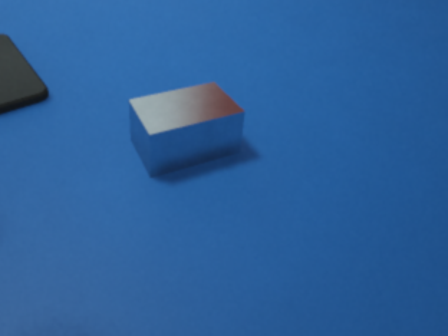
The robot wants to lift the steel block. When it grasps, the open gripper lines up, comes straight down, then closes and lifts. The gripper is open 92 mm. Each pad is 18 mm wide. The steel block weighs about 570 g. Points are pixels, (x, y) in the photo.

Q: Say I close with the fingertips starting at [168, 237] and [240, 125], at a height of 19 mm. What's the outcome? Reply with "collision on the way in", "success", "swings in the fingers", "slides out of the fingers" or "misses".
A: collision on the way in
